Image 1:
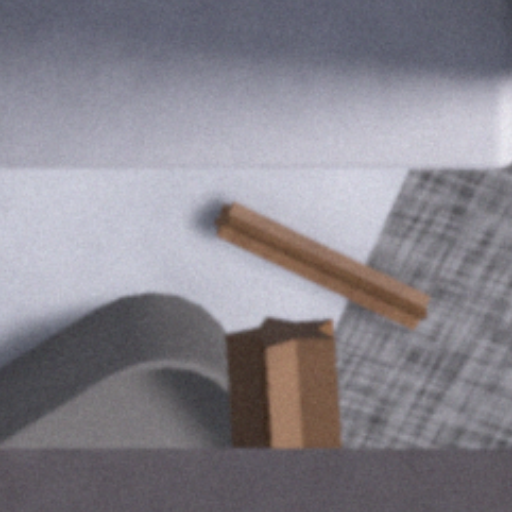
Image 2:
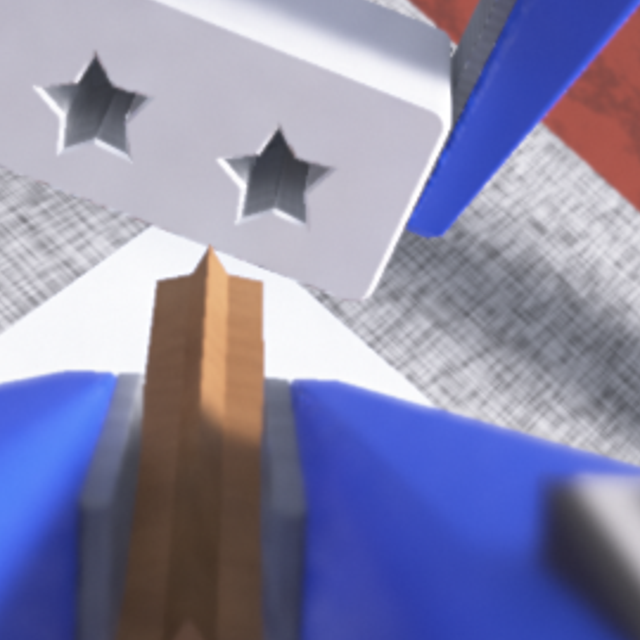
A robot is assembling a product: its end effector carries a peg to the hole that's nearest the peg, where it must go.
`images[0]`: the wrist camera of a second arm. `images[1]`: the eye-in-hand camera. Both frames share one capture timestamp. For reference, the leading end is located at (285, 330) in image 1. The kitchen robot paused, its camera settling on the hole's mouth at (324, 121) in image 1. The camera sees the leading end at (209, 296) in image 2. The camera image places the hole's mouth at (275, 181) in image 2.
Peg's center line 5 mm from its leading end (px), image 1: (288, 381)
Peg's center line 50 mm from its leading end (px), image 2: (196, 541)
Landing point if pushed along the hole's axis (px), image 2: (233, 205)
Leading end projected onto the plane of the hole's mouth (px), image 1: (286, 107)
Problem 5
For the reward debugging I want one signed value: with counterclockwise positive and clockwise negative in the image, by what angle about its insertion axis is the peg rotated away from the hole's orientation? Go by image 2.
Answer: 2°
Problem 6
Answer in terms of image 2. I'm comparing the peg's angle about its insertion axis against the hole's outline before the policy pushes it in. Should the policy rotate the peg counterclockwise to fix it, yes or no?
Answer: No.
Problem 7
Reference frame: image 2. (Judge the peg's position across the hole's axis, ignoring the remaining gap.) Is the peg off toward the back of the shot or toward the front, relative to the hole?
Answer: Toward the back
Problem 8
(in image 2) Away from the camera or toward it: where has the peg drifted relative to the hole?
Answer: Away from it
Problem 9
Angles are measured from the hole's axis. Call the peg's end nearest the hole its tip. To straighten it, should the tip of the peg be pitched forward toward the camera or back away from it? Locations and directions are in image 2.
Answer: The tip should be pitched forward toward the camera.
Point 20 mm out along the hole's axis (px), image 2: (257, 261)
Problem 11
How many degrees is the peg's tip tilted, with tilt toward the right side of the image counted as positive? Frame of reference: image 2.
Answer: -5°
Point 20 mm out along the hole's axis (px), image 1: (322, 328)
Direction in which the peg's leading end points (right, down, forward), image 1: [-0.06, -1.00, -0.02]
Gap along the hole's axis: 22 mm
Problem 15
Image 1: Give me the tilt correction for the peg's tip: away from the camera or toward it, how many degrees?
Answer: Toward the camera, 7°
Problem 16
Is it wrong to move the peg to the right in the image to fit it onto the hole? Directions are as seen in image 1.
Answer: No
